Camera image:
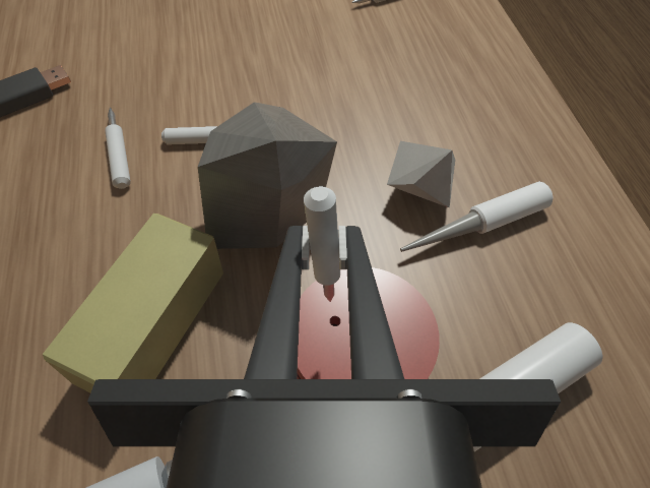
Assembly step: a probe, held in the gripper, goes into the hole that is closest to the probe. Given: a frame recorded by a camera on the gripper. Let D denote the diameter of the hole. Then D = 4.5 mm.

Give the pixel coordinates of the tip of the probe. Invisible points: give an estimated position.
[330, 301]
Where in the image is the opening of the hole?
[335, 321]
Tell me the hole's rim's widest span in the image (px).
12
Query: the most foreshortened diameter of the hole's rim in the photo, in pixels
11
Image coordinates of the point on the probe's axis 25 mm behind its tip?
[326, 262]
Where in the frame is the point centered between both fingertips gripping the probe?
[324, 230]
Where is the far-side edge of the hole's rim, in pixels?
[335, 315]
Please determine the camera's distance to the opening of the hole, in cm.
20.6 cm
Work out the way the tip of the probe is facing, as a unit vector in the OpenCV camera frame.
[0.06, 0.58, 0.81]
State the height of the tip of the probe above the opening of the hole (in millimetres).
23.6
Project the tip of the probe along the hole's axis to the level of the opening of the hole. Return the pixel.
[327, 328]
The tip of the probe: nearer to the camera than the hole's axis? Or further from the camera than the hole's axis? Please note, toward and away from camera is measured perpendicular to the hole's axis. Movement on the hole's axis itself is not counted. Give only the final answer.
Nearer
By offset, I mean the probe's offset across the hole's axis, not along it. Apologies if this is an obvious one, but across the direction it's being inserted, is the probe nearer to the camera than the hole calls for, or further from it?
nearer
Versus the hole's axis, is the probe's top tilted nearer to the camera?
No
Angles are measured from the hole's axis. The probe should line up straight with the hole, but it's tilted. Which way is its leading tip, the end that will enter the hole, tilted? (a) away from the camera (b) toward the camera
b
